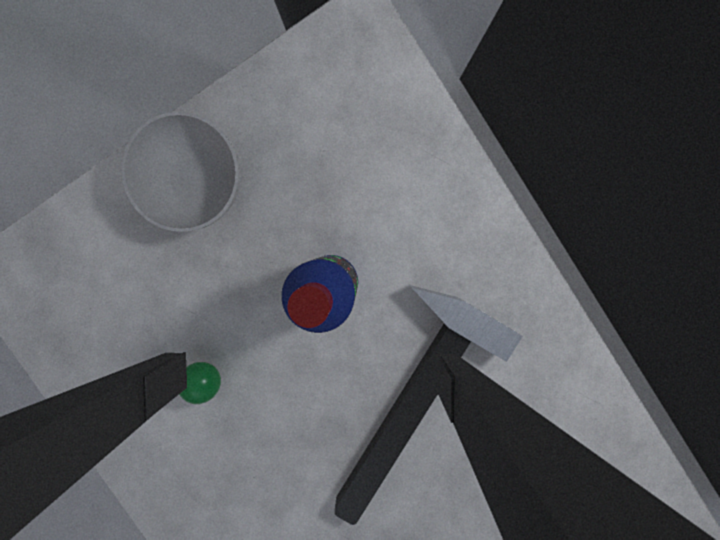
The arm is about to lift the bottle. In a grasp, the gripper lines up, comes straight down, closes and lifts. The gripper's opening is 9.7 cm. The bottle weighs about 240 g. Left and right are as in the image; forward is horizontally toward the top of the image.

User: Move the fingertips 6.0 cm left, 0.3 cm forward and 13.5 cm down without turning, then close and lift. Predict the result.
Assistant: A finger hits the bottle on the way in.

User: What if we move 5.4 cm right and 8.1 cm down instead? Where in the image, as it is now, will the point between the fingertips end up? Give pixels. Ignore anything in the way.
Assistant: [421, 326]

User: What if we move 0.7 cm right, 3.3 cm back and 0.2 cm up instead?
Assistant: [329, 454]

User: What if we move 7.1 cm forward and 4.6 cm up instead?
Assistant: [281, 159]

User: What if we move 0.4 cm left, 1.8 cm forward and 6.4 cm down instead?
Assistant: [319, 299]

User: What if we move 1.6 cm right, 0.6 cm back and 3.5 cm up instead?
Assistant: [345, 427]

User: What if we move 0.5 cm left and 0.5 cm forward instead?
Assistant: [297, 357]

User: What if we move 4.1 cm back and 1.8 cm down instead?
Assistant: [317, 447]

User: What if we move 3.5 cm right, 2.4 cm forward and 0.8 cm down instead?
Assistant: [400, 305]
